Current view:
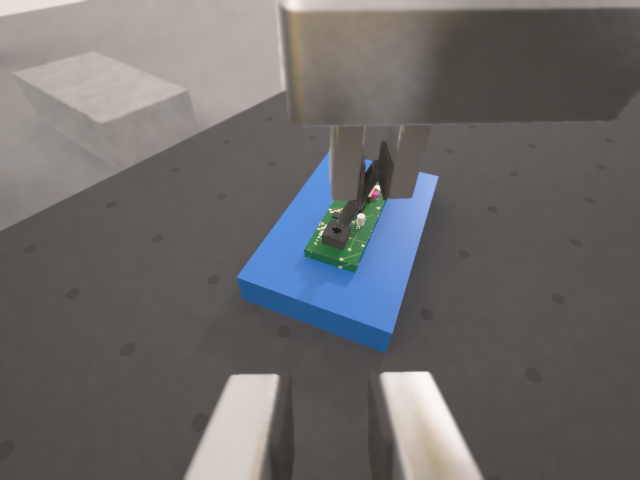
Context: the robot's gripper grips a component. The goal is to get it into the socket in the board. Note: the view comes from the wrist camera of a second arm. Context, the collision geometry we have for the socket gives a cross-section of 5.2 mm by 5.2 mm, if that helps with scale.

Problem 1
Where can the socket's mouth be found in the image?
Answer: (336, 229)
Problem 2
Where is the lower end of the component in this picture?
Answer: (340, 225)
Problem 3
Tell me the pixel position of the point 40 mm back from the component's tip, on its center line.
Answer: (373, 173)
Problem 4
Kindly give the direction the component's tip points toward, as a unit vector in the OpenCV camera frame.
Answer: [-0.32, 0.54, 0.78]
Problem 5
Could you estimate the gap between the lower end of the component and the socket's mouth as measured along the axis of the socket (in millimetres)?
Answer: 3.0 mm
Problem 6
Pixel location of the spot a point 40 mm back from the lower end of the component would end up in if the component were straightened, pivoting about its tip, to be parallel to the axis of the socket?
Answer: (345, 161)
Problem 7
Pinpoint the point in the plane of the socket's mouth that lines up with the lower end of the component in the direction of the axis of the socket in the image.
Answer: (340, 229)
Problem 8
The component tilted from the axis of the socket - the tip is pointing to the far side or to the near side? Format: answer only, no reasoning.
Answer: Far side
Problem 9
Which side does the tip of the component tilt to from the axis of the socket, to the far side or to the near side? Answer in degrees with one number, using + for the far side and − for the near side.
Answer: 7
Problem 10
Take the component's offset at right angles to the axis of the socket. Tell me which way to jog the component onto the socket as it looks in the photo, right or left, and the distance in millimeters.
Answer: Left, 1.7 millimeters
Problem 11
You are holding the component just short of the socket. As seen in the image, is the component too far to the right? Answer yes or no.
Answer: Yes
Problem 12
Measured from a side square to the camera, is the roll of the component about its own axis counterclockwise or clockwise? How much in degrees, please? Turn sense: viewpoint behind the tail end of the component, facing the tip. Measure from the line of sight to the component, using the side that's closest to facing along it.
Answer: Can't tell exactly from this view: probably between 16° clockwise and 23° counterclockwise. I'd look again from closer, or from another side.
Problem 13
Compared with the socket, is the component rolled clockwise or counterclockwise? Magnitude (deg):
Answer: Hard to tell from this view: probably between 1° counterclockwise and 39° counterclockwise. I'd look again from closer, or from another side.
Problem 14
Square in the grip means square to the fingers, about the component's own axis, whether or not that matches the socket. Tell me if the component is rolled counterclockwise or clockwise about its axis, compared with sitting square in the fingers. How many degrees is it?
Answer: Unclear from this view: somewhere between 49° clockwise and 10° clockwise. A closer look or another angle would help.
